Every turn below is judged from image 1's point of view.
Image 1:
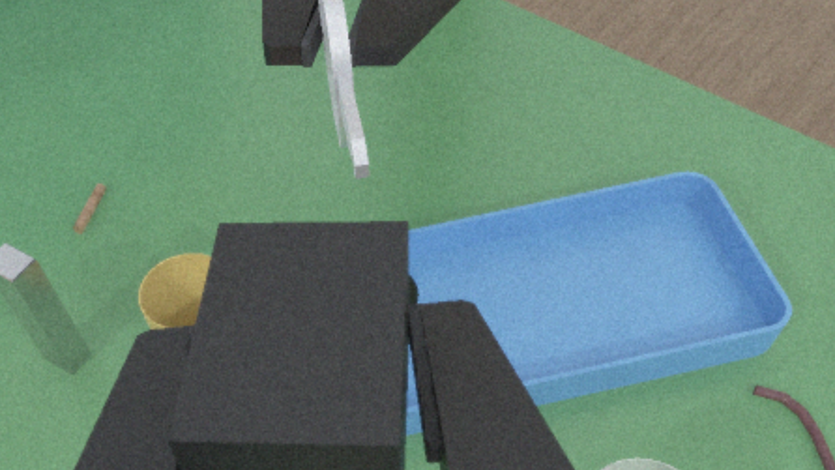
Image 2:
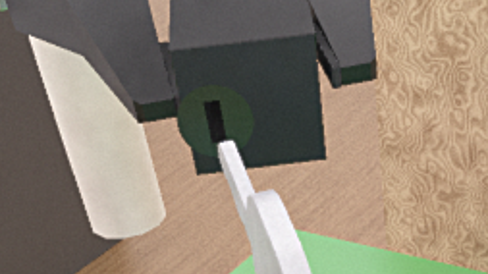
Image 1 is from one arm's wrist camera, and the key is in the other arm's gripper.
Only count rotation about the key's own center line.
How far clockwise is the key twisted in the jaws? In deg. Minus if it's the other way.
-2
